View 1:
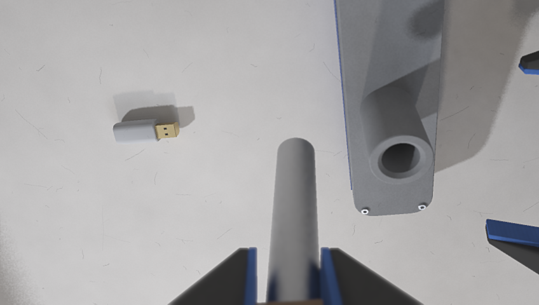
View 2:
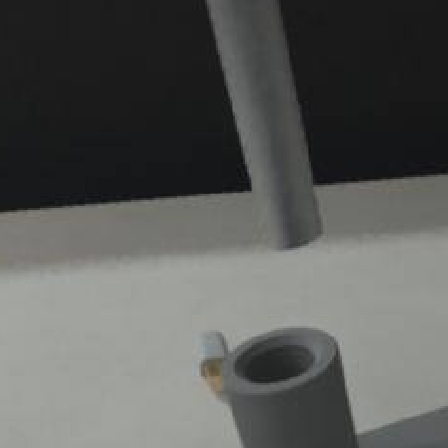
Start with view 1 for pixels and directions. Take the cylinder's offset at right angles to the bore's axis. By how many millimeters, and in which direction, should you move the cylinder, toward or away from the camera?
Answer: 16 mm away from the camera

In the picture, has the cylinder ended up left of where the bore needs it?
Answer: Yes

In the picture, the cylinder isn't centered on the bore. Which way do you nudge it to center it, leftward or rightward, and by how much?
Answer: Rightward, 39 mm

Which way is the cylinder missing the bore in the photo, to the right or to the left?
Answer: It's missing it to the left.
